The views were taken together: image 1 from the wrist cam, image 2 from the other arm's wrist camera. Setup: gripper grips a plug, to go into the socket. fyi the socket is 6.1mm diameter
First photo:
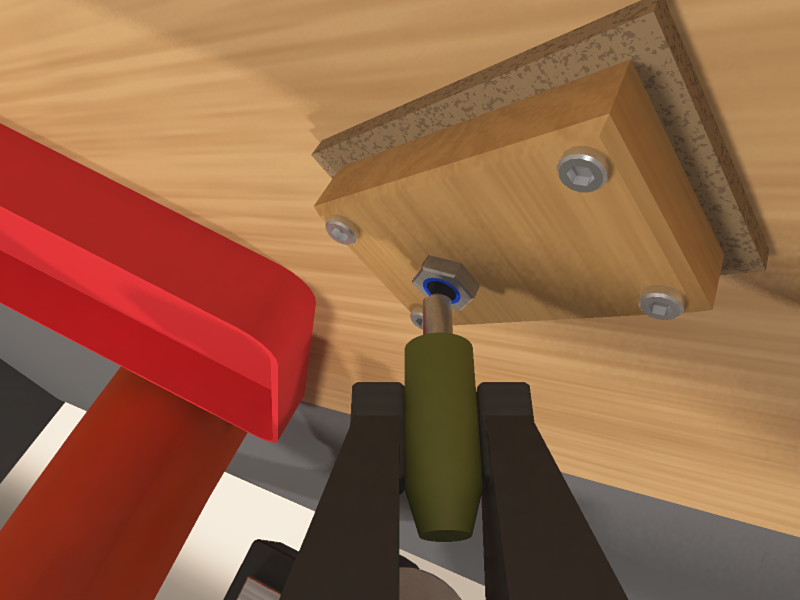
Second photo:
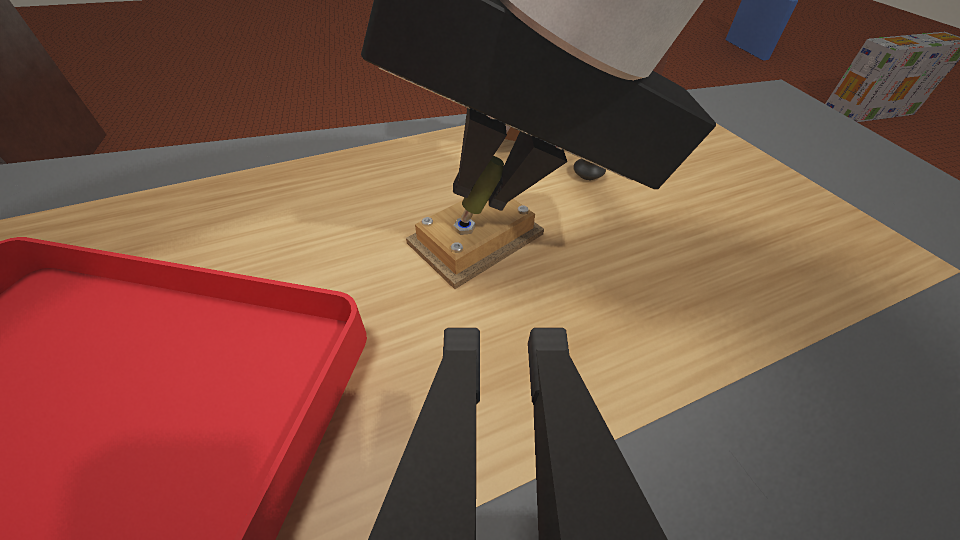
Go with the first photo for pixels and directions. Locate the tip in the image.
[436, 298]
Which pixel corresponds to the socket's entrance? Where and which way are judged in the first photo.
[441, 290]
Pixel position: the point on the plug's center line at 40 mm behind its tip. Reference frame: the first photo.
[444, 517]
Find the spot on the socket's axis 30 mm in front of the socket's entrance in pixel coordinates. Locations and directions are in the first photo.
[372, 428]
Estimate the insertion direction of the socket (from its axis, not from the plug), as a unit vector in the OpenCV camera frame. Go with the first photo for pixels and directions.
[0.41, -0.77, 0.48]
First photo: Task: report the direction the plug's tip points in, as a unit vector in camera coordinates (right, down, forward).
[0.00, -0.83, 0.56]
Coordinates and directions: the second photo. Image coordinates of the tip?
[464, 220]
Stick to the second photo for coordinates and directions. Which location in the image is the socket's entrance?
[464, 223]
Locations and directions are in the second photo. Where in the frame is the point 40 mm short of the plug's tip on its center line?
[494, 165]
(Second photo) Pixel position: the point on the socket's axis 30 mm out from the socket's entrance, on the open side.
[463, 180]
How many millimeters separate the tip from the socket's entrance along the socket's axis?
2.1 mm
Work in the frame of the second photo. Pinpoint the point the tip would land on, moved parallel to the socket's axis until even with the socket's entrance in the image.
[464, 223]
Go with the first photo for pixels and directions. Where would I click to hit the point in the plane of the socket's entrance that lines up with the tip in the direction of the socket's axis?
[441, 290]
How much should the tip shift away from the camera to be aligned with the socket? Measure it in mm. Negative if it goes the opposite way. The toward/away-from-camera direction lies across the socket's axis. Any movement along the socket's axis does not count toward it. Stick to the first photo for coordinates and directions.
0.1
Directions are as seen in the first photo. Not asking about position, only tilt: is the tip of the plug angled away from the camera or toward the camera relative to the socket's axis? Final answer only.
away
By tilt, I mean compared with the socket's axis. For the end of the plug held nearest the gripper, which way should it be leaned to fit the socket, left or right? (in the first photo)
left
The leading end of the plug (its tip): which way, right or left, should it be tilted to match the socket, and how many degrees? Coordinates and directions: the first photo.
Right, 23.4°
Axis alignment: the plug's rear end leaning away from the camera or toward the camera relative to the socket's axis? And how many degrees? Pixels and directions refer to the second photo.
away, 1.1 degrees
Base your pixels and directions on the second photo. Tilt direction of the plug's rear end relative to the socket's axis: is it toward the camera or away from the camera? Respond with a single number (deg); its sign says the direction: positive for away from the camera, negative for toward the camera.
1.1
